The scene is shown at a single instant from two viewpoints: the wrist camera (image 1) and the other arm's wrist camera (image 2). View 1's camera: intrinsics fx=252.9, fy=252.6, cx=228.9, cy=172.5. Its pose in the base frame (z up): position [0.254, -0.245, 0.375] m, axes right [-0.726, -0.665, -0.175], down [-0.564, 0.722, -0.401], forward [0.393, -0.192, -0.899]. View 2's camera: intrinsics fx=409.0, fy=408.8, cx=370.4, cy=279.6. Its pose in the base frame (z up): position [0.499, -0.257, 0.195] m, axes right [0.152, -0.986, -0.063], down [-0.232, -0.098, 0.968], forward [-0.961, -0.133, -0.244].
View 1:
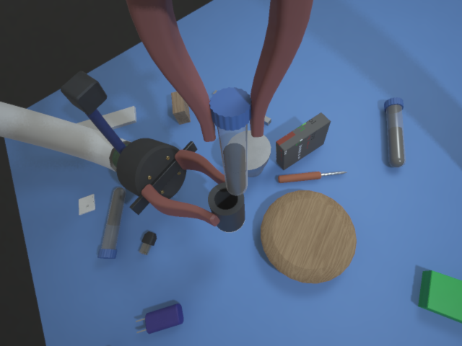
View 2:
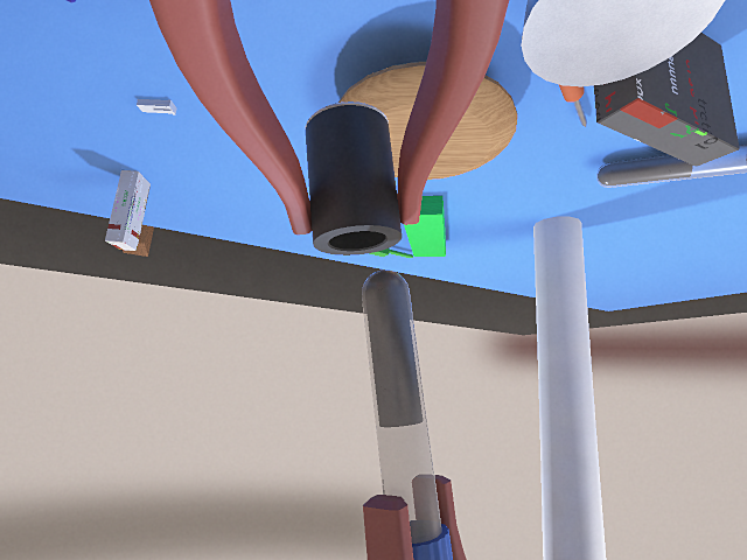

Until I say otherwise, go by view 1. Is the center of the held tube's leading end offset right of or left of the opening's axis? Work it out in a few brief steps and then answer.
Tip at (237, 189), opening at (225, 198)
Gap along the axis ≈ 11.3 mm
Pushed straight in, it lands at (237, 195)
Its miss has a component of 12.0 px right
Scale that way ≈ 1.0 px/mm
Offset = 12.0 / 1.0 = 12.0 mm
Answer: Right
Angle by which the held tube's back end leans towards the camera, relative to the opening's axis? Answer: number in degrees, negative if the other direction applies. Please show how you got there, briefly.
If it were straight, the held tube would be seen about 27° from end-on
It's seen about 28° from end-on
Its back end leans 28 - 27 = 1° farther from the camera, so its tip points closer to the camera
Answer: -1
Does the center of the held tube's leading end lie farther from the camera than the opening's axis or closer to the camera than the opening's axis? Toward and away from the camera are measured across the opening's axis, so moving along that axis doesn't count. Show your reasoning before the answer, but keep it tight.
View 1: tip at (237, 189), opening at (225, 198)
View 2: tip at (382, 271), opening at (357, 241)
Let g be the gap along the axis, d the offset away from view 1's camera, and s the offset to the right in view 1
s ≈ 12.0 mm
In view 1 it looks 5.9 mm out along the axis: 0.44 g + 0.9 d - 0.05 s = 5.9
In view 2 it looks 13.2 mm out along the axis: 0.95 g - 0.21 d + 0.24 s = 13.2
Solving: g = 11.2 mm, d = 1.7 mm
Answer: Farther
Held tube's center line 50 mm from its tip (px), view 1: (234, 160)
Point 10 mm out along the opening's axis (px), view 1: (225, 193)
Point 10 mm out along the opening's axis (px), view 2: (360, 265)
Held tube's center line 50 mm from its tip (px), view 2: (397, 393)
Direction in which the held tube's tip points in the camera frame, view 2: [-0.11, -0.97, 0.22]
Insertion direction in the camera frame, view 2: [-0.10, -0.97, 0.23]
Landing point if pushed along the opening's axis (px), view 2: (380, 245)
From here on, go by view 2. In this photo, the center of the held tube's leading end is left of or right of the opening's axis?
Right
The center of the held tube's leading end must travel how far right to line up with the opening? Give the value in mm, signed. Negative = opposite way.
-9.1
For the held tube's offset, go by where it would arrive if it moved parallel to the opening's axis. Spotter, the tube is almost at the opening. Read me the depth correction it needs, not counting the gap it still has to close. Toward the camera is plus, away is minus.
+8.0 mm
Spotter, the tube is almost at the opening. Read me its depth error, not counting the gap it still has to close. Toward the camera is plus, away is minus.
-8.0 mm
